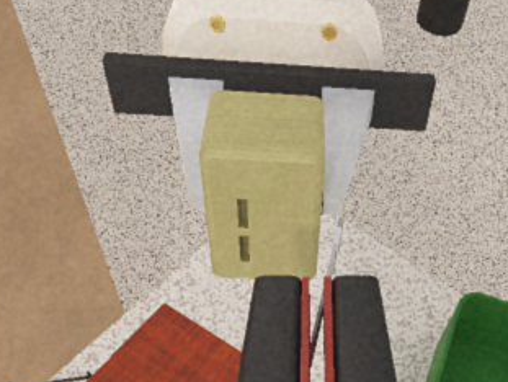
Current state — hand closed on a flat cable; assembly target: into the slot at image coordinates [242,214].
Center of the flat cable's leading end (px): [339, 232]
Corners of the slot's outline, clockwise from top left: [236, 199], [246, 199], [248, 229], [238, 228]
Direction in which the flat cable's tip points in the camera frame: [0.13, -0.68, 0.72]
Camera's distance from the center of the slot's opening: 16.0 cm
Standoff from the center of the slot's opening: 15 mm
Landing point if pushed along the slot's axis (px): [337, 190]
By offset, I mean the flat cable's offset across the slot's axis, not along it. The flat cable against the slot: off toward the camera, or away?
toward the camera
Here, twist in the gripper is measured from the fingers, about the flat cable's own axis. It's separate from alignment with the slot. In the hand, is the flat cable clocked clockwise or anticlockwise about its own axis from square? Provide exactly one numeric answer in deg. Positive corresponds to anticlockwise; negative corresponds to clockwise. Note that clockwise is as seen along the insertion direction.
-5
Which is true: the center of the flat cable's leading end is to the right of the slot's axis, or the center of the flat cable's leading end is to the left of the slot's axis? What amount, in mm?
23 mm right
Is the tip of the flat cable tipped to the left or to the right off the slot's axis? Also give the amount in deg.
10° right
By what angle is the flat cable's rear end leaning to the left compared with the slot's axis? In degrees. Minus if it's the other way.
10
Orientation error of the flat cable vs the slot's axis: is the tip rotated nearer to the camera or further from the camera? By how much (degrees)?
7° further
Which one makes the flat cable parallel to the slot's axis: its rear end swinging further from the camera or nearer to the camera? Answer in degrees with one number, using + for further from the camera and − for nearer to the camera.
7
